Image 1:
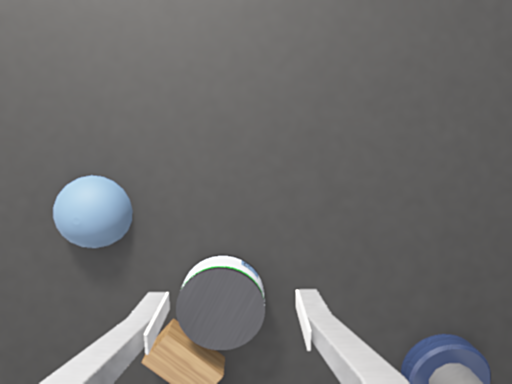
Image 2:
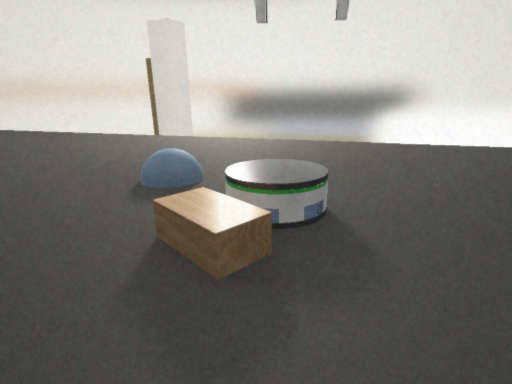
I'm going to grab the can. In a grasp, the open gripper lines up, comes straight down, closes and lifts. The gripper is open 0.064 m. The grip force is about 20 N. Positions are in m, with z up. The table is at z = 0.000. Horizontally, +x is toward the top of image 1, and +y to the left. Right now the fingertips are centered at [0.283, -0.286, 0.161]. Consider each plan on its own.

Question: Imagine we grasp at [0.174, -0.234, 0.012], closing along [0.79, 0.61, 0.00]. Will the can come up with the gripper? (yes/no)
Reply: no

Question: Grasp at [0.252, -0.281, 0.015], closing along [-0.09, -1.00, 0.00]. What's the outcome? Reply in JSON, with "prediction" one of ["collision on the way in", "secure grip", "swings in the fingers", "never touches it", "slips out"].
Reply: {"prediction": "never touches it"}
